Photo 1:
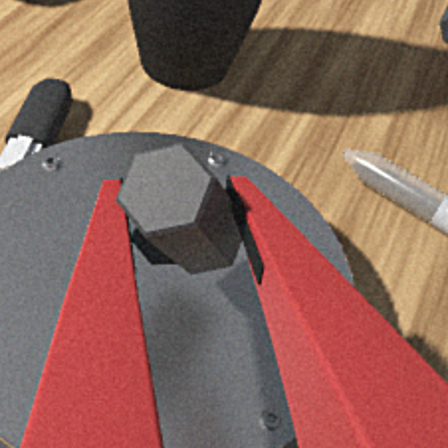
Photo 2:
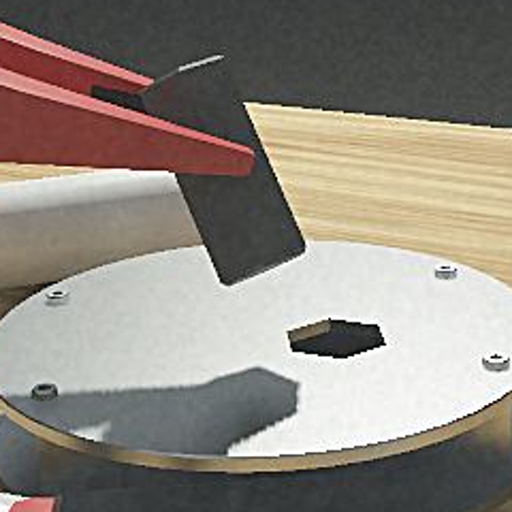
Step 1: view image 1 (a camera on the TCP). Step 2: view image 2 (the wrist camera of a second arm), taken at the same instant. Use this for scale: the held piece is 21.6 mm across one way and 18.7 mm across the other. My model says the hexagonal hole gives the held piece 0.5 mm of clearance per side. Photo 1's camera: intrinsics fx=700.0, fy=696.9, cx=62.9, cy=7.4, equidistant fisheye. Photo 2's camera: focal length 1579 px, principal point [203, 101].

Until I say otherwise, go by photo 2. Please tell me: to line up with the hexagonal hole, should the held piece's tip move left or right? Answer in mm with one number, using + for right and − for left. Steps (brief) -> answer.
Leading end at [265, 269], hexagonal hole at [335, 338]
Gap along the axis ≈ 18.5 mm
Pushed straight in, it lands at [270, 354]
Its miss has a component of 66.2 px left
Scale that way ≈ 4.83 px/mm
Offset = 66.2 / 4.83 = 13.7 mm
So: 13.7

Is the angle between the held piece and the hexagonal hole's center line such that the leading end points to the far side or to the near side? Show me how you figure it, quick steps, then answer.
If it were straight, the held piece would be seen about 70° from end-on
It's seen about 93° from end-on
Its rear end leans 93 - 70 = 23° to the far side, so its leading end points to the near side
So: near side

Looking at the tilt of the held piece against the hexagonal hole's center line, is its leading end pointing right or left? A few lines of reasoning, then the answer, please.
Leading end at [265, 269]
30 mm back along its center line: [207, 134]
If it were straight, that would be at [259, 126]
The difference has a component of 54.1 px left
At about 4.95 px/mm, that's 54.1 / 4.95 = 10.9 mm
Its rear end leans asin(10.9 / 30) = 21° that way, so its leading end points right
So: right

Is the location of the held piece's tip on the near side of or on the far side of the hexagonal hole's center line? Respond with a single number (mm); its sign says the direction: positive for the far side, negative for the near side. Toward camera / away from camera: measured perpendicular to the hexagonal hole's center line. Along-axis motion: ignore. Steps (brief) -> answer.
Photo 2: leading end at [265, 269], hexagonal hole at [335, 338]
Photo 1: leading end at [206, 237], hexagonal hole at [167, 236]
Let g be the gap along the axis, d the offset away from photo 2's camera, and s the offset to the right in photo 2
s ≈ -13.7 mm
In photo 2 it looks 14.1 mm out along the axis: 0.93 g + 0.38 d + 0.01 s = 14.1
In photo 1 it looks 10.0 mm across the axis (right is positive): -0.99 d - 0.17 s = 10.0
Solving: g = 18.5 mm, d = -7.7 mm
So: -7.7

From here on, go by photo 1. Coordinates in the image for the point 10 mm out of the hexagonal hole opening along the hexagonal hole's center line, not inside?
[171, 215]

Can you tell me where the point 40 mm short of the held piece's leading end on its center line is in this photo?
[168, 192]

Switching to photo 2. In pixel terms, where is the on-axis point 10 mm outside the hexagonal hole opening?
[333, 293]

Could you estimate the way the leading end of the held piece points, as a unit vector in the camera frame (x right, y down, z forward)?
[0.39, 0.90, -0.16]

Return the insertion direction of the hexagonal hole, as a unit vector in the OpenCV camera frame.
[0.05, 0.97, 0.23]

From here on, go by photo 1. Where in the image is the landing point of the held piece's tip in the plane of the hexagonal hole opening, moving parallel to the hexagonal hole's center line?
[196, 276]
